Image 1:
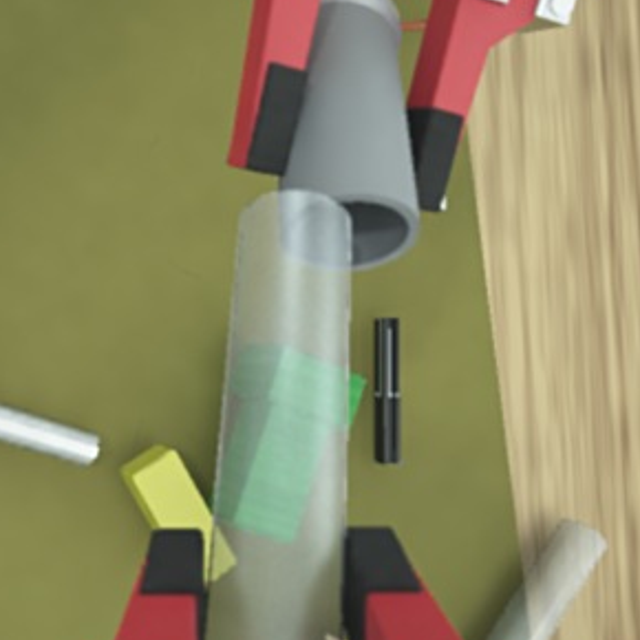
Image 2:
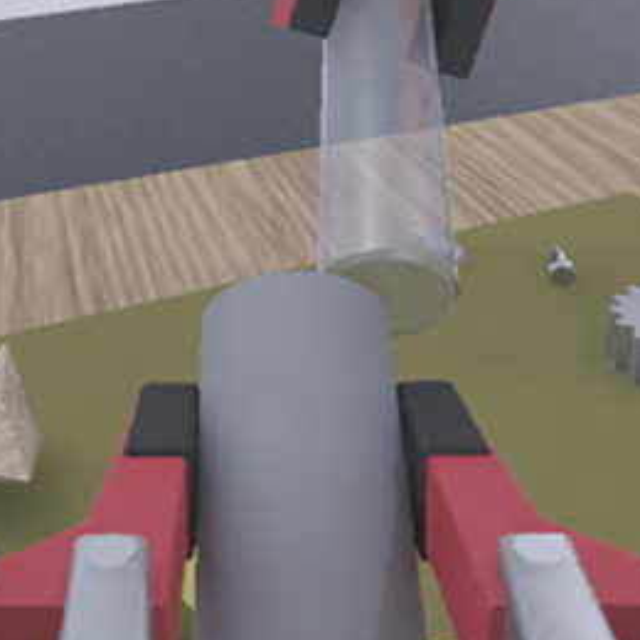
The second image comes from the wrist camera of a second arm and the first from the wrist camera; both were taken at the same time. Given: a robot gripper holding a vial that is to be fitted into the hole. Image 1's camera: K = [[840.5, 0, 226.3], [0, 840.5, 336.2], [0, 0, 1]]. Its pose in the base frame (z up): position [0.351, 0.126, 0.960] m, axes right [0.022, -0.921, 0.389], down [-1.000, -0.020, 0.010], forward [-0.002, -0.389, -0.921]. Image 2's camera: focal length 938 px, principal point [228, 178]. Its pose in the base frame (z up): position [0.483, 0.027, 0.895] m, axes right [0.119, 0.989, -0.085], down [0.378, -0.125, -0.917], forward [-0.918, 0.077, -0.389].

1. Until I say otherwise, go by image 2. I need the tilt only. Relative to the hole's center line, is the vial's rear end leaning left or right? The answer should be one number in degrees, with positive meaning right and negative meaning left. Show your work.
Tip at [387, 299]
50 mm back along its center line: [379, 70]
If it were straight, that would be at [357, 62]
The difference has a component of 21.9 px right
At about 5.73 px/mm, that's 21.9 / 5.73 = 3.8 mm
Its rear end leans asin(3.8 / 50) = 4° that way, so its tip points left
=> 4
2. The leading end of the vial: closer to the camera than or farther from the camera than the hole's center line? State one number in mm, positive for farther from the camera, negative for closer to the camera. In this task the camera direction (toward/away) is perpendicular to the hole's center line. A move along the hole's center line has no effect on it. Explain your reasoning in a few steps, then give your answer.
Image 2: tip at [387, 299], hole at [293, 325]
Image 1: tip at [294, 220], hole at [349, 235]
Let g be the gap along the axis, d the offset away from image 2's camera, and s the offset to the right in image 2
s ≈ 13.4 mm
In image 2 it looks 3.1 mm out along the axis: 0.84 g - 0.54 d + 0.03 s = 3.1
In image 1 it looks -3.8 mm out along the axis: 0.84 g + 0.43 d - 0.33 s = -3.8
Solving: g = 1.8 mm, d = -2.1 mm
=> -2.1
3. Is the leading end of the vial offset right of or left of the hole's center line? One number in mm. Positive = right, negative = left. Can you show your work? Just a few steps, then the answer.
Tip at [387, 299], hole at [293, 325]
Gap along the axis ≈ 1.9 mm
Pushed straight in, it lands at [389, 310]
Its miss has a component of 96.2 px right
Scale that way ≈ 7.16 px/mm
Offset = 96.2 / 7.16 = 13.4 mm
=> 13.4
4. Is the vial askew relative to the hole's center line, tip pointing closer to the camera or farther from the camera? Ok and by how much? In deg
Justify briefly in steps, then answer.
Tip at [387, 299]
50 mm back along its center line: [379, 70]
If it were straight, that would be at [357, 62]
The difference has a component of 9.7 px farther from the camera
At about 4.24 px/mm, that's 9.7 / 4.24 = 2.3 mm
Its rear end leans asin(2.3 / 50) = 3° that way, so its tip points closer to the camera
=> Closer, 3 degrees
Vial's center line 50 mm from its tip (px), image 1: [280, 492]
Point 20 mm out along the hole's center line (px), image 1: [357, 330]
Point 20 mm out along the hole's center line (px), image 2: [288, 216]
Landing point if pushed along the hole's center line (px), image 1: [294, 211]
